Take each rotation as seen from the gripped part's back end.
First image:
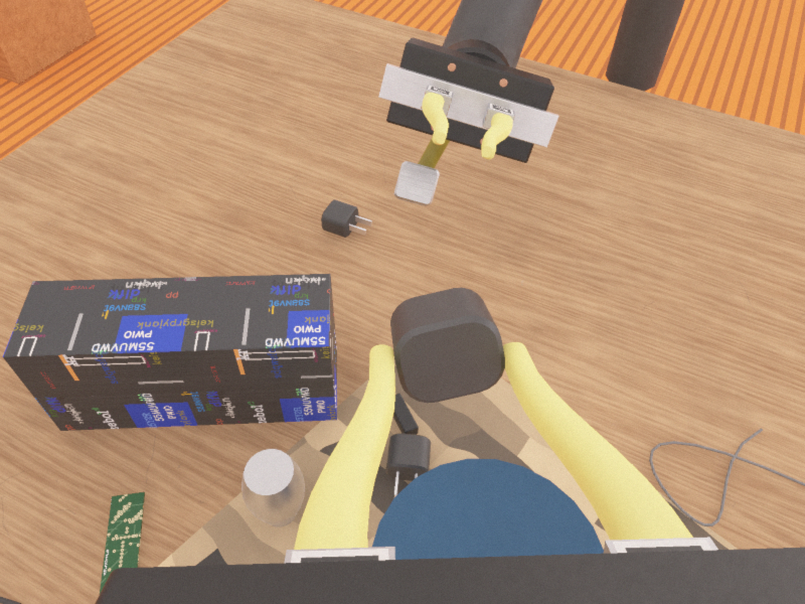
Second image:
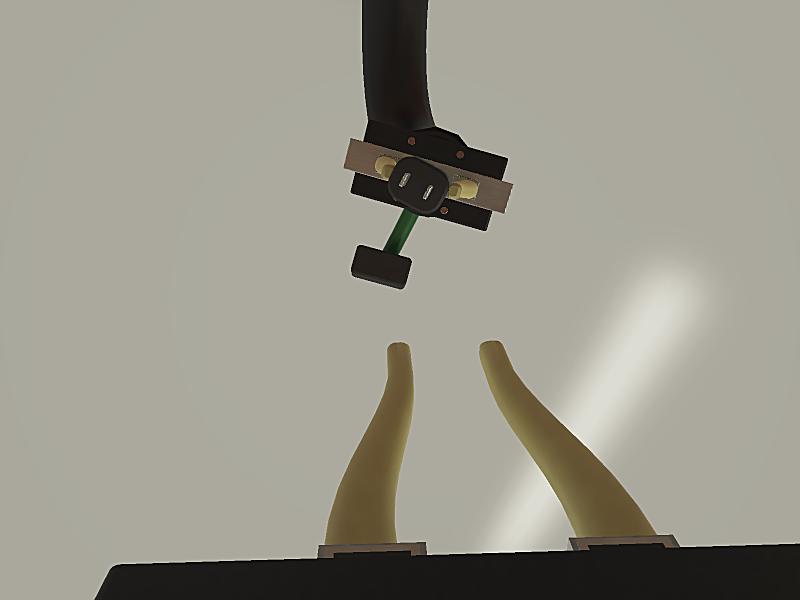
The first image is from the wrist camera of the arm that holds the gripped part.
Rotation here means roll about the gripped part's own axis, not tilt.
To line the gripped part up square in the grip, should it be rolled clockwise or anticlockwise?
Clockwise
